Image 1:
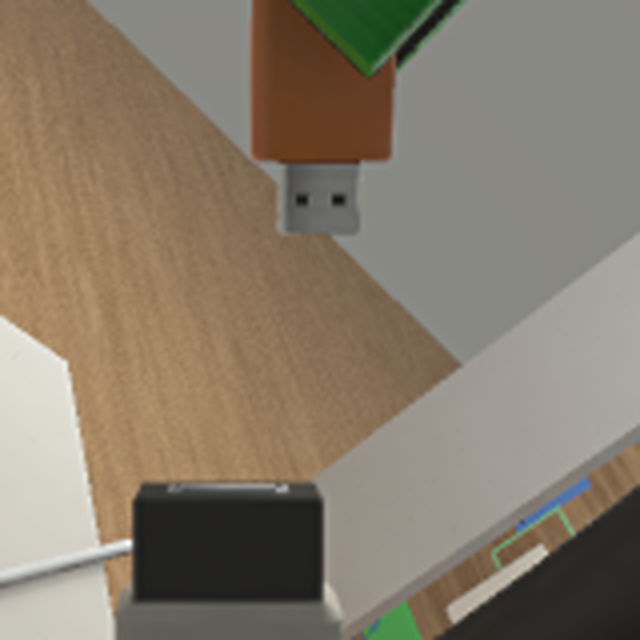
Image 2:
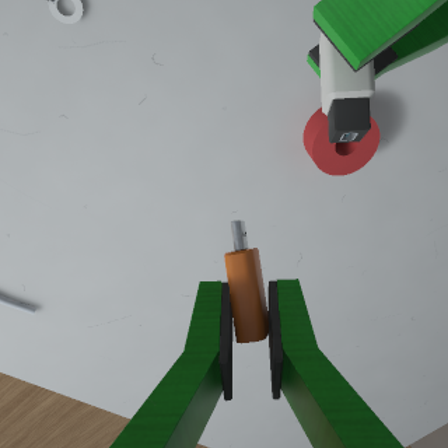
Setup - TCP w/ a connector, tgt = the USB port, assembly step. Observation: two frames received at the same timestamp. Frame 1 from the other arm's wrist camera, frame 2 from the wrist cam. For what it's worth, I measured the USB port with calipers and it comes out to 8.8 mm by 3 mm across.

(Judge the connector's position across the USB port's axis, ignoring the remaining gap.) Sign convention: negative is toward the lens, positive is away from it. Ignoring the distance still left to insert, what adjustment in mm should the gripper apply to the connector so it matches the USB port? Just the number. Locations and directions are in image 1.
-29
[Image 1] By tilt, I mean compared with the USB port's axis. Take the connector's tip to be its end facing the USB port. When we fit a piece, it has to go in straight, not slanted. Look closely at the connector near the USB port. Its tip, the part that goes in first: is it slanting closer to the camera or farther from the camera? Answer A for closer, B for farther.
B
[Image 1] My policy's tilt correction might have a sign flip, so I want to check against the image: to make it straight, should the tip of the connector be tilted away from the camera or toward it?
The tip should be tilted toward the camera.
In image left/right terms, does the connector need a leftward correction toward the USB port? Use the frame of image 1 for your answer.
Yes
